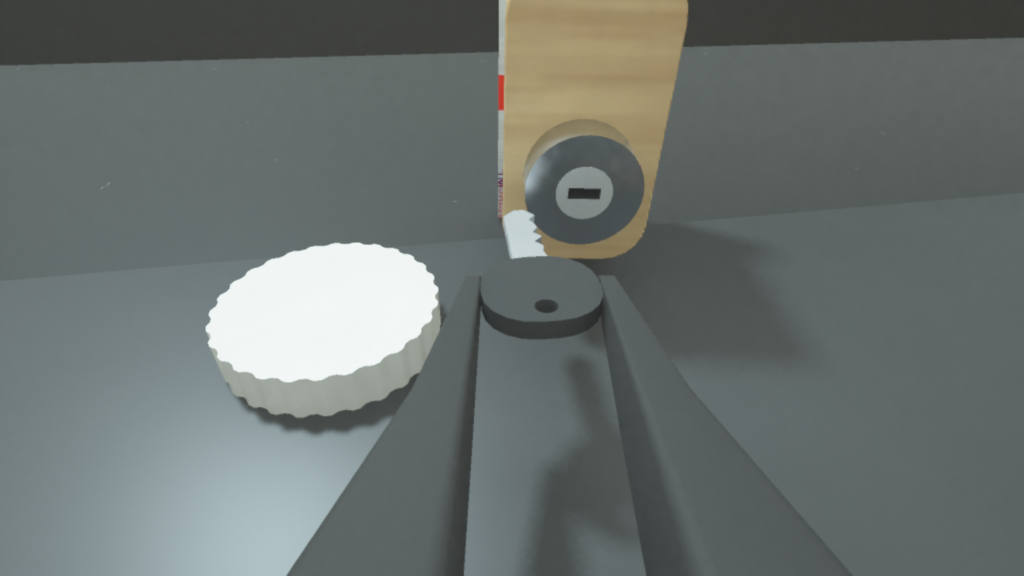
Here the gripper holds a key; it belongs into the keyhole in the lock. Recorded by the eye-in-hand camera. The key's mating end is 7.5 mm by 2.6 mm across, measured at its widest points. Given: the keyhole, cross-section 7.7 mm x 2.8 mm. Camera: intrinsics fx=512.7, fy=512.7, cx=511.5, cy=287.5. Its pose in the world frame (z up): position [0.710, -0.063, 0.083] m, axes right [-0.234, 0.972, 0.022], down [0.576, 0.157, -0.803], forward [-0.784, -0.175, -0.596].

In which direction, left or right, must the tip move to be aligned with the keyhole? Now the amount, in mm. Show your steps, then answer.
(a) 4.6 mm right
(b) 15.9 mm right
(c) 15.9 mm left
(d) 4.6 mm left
Tip at (518, 215), keyhole at (584, 193)
Gap along the axis ≈ 5.1 mm
Pushed straight in, it lands at (518, 205)
Its miss has a component of 66.9 px left
Scale that way ≈ 4.22 px/mm
Offset = 66.9 / 4.22 = 15.9 mm
Answer: b

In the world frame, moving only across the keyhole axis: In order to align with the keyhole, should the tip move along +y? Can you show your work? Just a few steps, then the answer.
Move right ≈ 15.9 mm, along [-0.23, 0.96, 0.19]
Move farther from the camera ≈ -0.4 mm, along [-0.04, 0.18, -0.98]
y: 15.9 × 0.96 + -0.4 × 0.18 = 15.2 mm
Answer: yes

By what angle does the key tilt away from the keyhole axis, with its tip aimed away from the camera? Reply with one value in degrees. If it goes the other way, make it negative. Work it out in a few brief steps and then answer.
If it were straight, the key would be seen about 29° from end-on
It's seen about 25° from end-on
Its back end leans 29 - 25 = 4° closer to the camera, so its tip points farther from the camera
Answer: 4

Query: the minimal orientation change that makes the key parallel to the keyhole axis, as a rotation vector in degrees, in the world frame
[-1, 4, -6]

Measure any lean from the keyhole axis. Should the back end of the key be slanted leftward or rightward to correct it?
It should be slanted leftward.

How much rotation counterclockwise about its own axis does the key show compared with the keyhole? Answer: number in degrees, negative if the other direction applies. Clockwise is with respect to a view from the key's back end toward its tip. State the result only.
1

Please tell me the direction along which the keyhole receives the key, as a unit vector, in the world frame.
[-0.97, -0.23, 0.00]
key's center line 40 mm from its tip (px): (546, 315)
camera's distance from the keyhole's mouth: 12.4 cm
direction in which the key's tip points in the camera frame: [-0.11, -0.54, 0.84]
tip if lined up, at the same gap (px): (586, 203)
